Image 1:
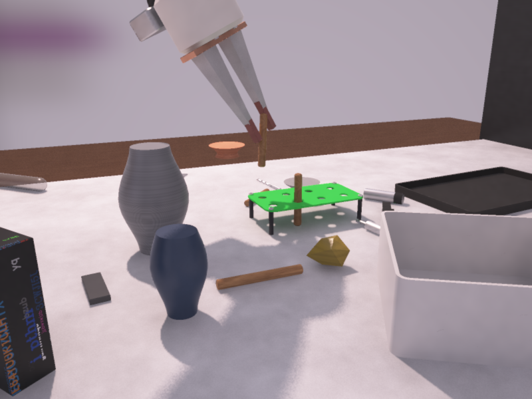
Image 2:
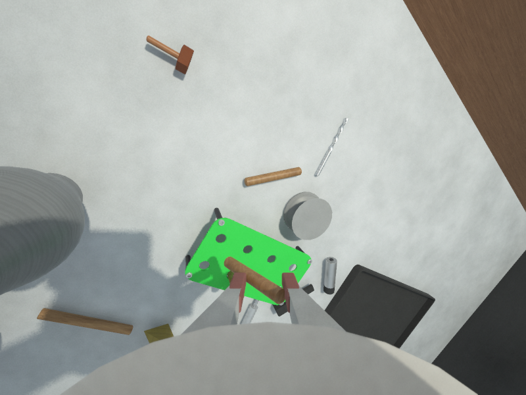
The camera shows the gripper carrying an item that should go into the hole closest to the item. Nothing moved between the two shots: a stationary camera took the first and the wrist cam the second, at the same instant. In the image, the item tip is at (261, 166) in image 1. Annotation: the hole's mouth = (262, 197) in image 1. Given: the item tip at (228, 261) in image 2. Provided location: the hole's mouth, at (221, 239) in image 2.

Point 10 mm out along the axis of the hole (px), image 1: (262, 188)
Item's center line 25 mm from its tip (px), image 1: (262, 144)
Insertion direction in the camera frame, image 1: [0.01, 0.95, 0.31]
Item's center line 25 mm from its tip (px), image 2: (246, 274)
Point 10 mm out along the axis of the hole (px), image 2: (223, 244)
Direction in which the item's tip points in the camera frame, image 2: [-0.62, -0.12, 0.77]
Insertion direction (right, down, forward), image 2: [-0.33, -0.33, 0.89]
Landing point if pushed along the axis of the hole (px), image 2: (220, 238)
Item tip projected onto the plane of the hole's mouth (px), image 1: (261, 197)
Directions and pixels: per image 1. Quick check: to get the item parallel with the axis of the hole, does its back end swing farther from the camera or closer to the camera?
Closer
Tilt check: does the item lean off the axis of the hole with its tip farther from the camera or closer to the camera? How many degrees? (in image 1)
22° closer
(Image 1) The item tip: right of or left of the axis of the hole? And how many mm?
0.8 mm left
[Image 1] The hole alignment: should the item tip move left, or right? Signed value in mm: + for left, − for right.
-0.8
